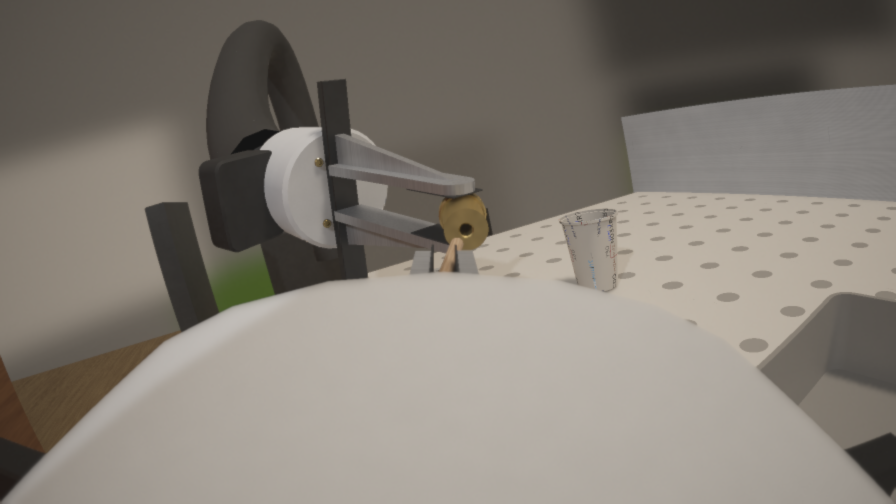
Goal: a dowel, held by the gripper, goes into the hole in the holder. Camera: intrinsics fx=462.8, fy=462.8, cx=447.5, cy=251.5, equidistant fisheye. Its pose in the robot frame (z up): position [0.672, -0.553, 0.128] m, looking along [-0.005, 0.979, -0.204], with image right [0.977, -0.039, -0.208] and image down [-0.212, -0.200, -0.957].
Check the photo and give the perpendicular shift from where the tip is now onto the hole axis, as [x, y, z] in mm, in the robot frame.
[4.0, -0.2, 0.4]

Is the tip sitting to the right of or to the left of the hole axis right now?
left

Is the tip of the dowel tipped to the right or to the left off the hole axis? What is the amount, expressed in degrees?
right, 8 deg

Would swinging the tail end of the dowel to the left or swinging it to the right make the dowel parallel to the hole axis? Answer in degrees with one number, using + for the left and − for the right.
-8

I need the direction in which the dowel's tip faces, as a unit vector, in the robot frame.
[0.17, 0.98, 0.06]

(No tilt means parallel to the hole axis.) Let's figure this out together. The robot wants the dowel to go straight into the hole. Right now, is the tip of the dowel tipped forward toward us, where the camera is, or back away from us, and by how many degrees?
Back away from us, 5 degrees.

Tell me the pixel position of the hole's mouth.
(466, 230)

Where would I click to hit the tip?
(457, 243)

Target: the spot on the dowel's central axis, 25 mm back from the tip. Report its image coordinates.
(448, 267)

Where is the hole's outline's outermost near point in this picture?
(464, 223)

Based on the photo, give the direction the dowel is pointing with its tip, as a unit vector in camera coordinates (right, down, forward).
[0.12, -0.29, 0.95]

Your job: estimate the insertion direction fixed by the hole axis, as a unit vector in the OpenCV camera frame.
[-0.04, -0.35, 0.94]

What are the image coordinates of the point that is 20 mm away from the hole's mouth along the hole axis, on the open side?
(471, 249)

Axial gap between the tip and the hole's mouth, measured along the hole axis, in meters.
0.0108 m
